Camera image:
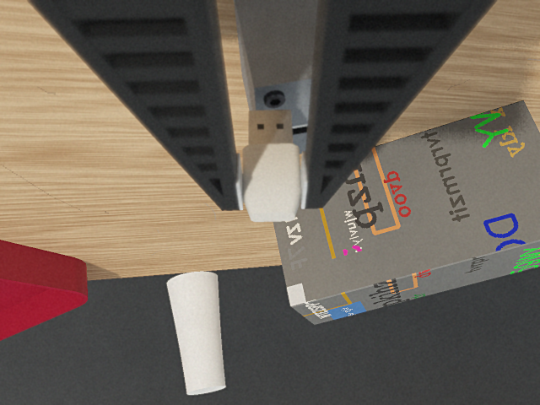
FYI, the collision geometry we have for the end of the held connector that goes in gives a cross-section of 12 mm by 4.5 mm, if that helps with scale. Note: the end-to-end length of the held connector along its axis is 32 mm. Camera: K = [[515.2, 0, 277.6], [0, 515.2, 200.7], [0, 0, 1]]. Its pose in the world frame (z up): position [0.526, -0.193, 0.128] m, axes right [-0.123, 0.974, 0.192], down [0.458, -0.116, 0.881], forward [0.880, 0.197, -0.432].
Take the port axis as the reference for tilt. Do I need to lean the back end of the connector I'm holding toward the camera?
No.
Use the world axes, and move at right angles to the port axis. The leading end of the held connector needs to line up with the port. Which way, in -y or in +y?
+y
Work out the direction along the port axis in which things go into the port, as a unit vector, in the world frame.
[0.00, 0.00, -1.00]
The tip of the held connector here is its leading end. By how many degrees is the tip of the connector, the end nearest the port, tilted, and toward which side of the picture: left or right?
9° to the right
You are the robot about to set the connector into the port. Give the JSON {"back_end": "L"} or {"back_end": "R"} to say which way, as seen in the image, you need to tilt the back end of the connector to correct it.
{"back_end": "R"}
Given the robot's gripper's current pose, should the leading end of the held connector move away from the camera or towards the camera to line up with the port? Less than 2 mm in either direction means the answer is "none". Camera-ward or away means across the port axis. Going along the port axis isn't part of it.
Away
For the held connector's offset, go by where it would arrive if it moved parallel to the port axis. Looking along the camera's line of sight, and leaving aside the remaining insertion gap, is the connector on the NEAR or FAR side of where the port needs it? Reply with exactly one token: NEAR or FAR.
NEAR
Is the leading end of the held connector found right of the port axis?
No
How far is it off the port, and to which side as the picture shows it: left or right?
9 mm to the left
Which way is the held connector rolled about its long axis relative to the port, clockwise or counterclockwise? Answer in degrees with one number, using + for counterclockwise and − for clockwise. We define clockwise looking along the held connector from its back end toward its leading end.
-1
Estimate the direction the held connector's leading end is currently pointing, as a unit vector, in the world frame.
[-0.01, 0.17, -0.99]
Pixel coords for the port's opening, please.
(303, 129)
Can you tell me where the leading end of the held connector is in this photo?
(270, 114)
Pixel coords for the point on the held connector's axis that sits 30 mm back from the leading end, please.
(272, 210)
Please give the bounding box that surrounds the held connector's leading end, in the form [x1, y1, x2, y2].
[248, 108, 291, 119]
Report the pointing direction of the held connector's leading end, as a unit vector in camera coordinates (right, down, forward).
[-0.03, -0.89, 0.45]
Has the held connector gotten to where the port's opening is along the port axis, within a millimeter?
No
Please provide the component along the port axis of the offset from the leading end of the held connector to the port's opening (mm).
5 mm
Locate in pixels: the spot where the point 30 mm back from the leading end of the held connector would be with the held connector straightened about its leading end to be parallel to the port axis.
(291, 208)
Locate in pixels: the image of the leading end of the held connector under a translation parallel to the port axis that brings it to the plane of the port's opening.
(266, 99)
